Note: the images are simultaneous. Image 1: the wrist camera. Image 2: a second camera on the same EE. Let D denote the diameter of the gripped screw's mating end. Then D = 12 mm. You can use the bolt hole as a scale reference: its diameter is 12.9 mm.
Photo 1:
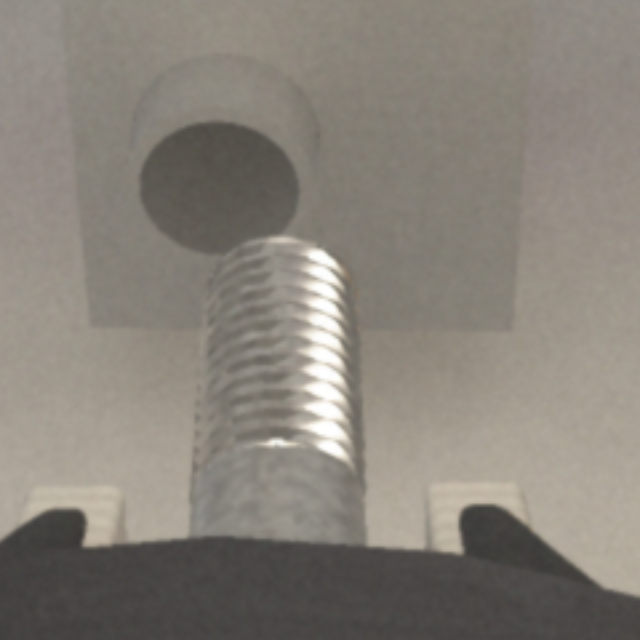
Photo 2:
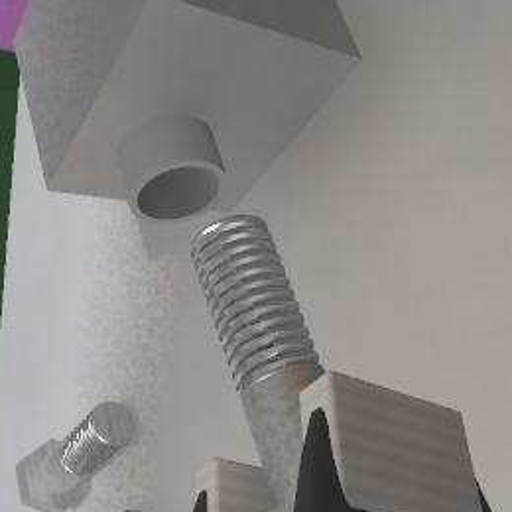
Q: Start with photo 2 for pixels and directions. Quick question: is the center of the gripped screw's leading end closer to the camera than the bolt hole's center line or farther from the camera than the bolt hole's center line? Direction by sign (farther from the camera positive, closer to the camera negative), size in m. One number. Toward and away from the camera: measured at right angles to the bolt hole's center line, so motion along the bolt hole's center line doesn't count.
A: -0.0029
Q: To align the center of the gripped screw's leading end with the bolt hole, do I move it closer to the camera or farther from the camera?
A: Farther
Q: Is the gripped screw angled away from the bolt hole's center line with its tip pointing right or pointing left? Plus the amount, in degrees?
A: Left, 1.7 deg
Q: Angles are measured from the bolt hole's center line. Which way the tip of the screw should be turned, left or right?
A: It should be turned to the right.
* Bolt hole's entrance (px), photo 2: [178, 194]
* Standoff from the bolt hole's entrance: 0.0115 m
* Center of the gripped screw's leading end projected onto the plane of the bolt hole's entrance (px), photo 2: [207, 173]
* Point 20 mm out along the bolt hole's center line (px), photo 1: [200, 342]
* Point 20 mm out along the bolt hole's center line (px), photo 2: [214, 309]
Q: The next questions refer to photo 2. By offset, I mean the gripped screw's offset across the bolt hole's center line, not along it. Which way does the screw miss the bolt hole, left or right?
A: right
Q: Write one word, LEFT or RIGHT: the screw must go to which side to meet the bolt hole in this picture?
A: LEFT
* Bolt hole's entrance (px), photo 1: [219, 190]
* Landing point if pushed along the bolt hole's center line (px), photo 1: [287, 210]
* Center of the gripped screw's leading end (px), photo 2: [228, 238]
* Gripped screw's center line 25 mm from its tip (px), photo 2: [286, 396]
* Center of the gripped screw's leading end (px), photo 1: [281, 294]
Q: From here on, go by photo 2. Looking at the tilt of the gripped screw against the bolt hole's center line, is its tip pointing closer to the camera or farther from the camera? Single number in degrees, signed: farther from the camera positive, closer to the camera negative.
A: 0.9
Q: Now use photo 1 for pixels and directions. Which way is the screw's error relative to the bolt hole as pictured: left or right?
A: Right
